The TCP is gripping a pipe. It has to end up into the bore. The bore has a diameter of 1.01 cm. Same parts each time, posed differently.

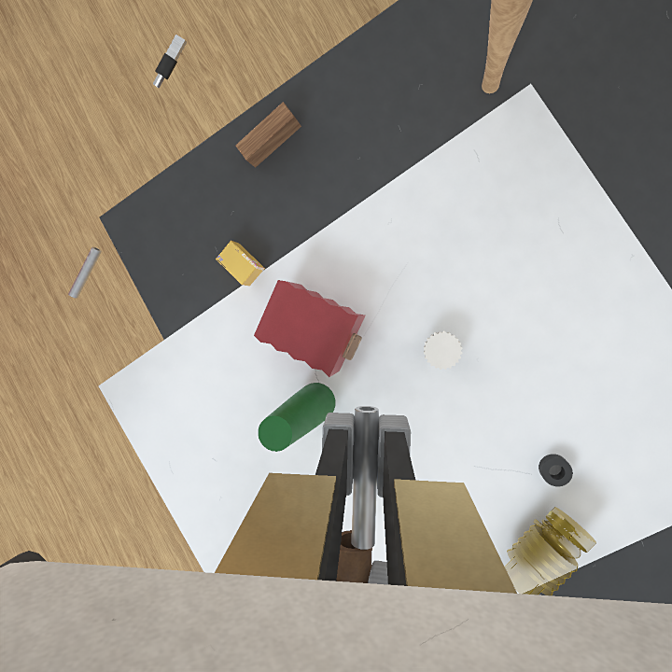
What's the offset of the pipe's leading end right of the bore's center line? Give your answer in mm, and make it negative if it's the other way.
3.9
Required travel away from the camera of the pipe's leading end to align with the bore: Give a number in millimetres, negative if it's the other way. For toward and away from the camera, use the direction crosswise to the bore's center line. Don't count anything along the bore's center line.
1.8
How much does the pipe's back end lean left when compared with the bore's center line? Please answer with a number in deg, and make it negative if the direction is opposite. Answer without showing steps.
-1
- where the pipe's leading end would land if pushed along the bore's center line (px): x=363, y=543

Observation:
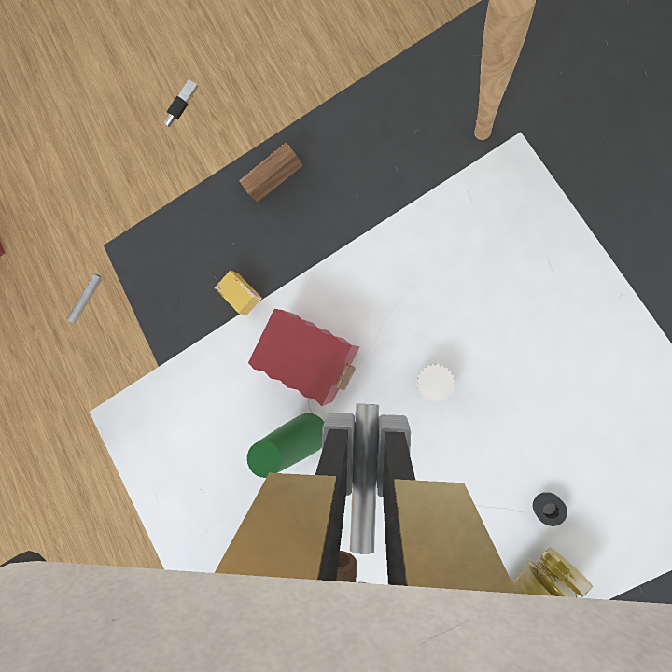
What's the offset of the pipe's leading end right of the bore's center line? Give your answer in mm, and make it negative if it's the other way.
8.8
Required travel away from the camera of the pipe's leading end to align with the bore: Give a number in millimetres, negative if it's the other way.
6.1
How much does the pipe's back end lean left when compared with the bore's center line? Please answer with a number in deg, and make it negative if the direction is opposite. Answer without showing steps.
-1
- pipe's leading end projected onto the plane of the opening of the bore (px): x=361, y=570

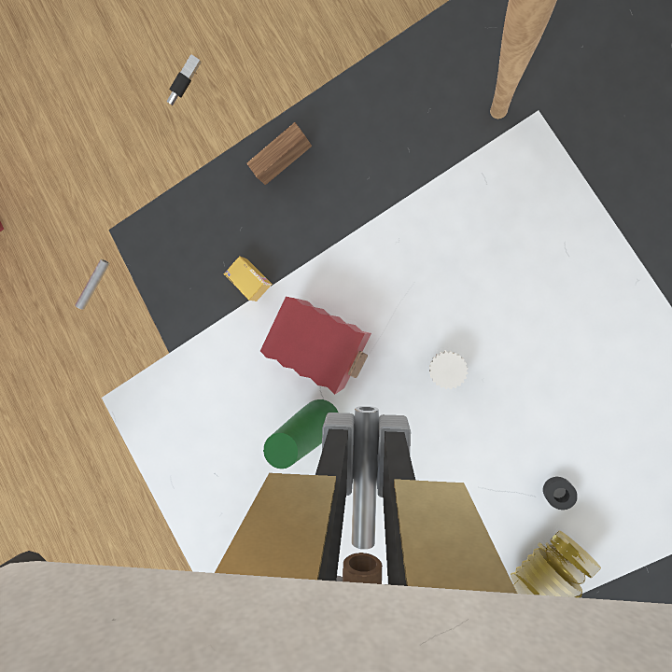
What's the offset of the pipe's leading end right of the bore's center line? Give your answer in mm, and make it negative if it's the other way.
0.0
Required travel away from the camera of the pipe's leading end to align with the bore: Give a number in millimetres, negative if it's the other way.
0.0
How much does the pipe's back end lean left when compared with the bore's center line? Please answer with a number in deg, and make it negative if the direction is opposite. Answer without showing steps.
0
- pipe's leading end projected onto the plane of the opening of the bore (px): x=362, y=563

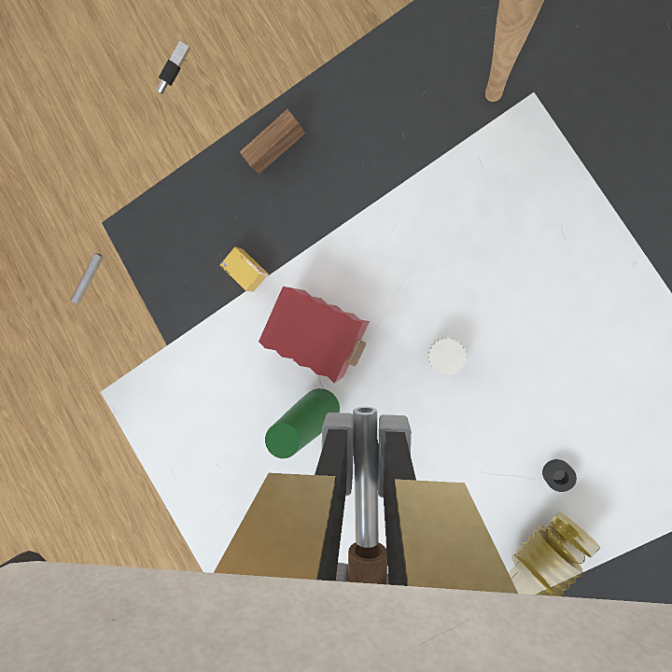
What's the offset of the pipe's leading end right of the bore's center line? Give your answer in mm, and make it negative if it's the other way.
-0.3
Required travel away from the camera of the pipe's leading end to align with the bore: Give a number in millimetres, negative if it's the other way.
0.1
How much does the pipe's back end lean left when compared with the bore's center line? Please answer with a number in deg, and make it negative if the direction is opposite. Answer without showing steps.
1
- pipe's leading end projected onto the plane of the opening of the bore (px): x=367, y=550
